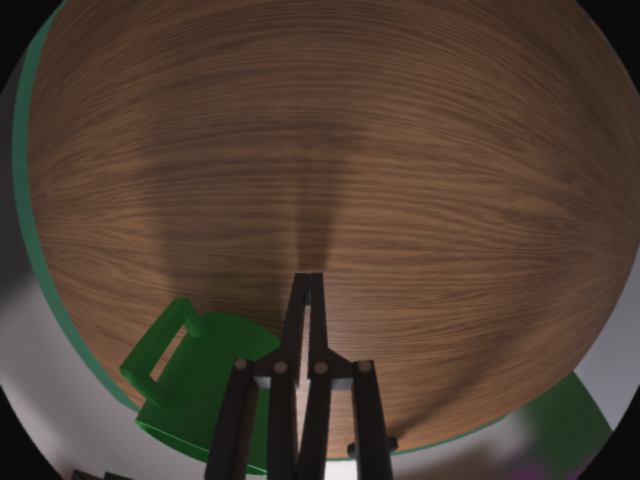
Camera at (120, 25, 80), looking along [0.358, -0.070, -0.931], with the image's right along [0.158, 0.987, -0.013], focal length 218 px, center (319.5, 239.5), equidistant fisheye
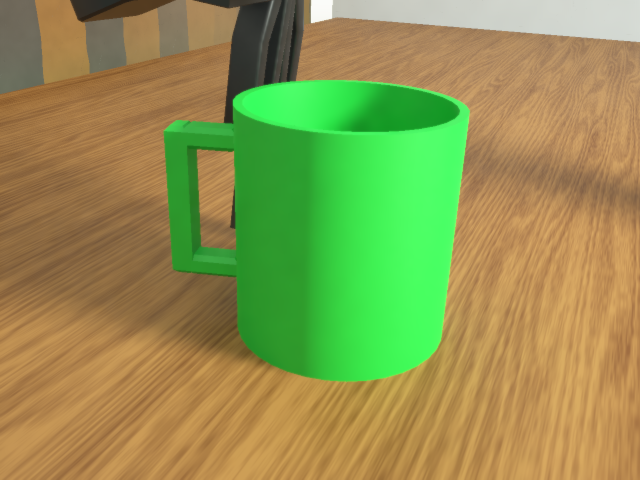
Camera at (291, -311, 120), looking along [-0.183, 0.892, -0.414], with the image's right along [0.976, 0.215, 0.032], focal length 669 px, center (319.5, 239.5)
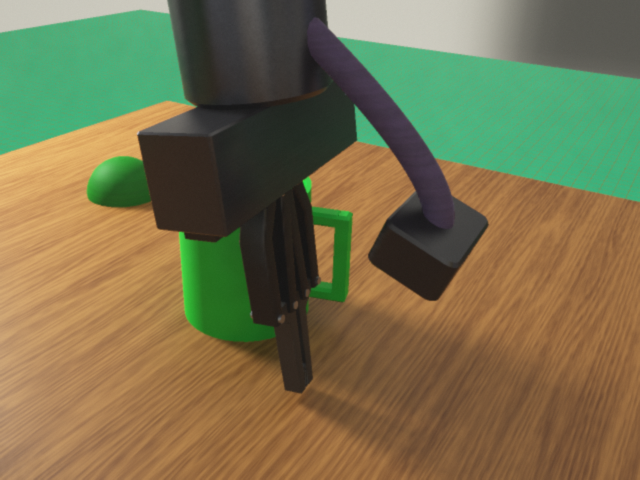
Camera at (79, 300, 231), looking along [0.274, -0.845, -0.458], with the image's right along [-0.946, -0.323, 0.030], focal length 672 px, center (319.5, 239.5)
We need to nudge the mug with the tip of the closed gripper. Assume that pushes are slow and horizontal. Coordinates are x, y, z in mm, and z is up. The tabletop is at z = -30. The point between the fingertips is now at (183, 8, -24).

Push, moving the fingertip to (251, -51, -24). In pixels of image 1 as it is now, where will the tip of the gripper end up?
(252, 358)

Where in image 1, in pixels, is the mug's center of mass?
(218, 386)

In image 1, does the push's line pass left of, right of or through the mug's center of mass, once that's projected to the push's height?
Right of it

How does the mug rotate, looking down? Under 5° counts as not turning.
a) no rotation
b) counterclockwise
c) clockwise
c

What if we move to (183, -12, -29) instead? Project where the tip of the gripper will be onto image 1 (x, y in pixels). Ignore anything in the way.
(278, 280)

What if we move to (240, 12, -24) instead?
(330, 345)
